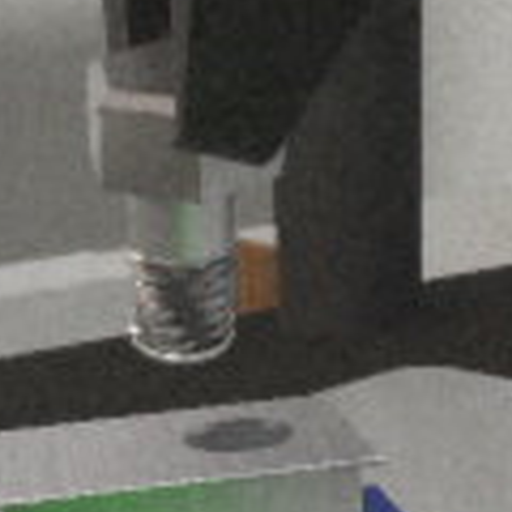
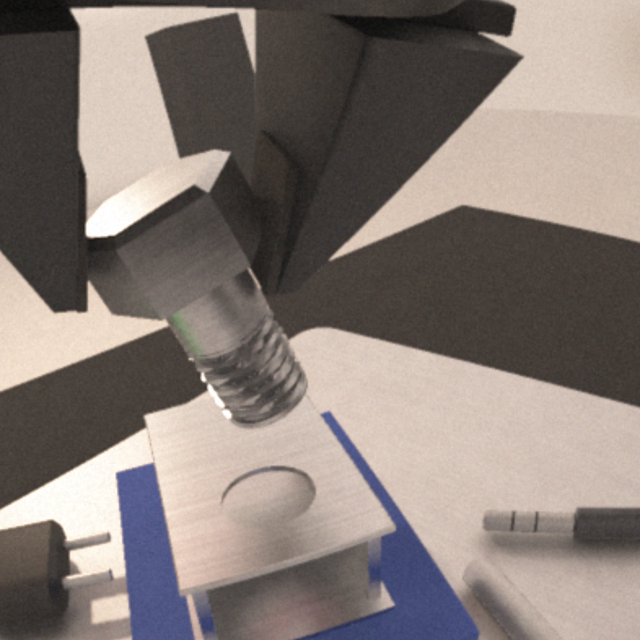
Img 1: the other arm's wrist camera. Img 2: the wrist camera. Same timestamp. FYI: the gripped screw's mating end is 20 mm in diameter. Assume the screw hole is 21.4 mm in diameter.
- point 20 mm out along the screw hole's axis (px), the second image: (255, 420)
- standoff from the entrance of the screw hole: 18.9 mm
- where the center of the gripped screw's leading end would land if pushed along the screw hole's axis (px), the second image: (279, 467)
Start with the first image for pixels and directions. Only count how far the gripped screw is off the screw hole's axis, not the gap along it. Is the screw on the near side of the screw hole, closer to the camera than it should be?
No
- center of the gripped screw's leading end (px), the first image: (182, 338)
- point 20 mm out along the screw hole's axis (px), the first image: (231, 333)
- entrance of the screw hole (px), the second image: (268, 495)
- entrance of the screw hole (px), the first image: (237, 434)
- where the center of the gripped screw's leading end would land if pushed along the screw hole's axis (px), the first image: (189, 432)
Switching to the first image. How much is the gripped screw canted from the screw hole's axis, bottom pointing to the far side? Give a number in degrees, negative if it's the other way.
+16
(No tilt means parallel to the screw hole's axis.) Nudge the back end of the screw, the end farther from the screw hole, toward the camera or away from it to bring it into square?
Away from it
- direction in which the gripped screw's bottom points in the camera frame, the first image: [0.07, 0.80, 0.59]
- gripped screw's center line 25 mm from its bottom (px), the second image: (215, 309)
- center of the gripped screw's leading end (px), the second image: (268, 398)
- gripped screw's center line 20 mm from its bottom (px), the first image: (182, 242)
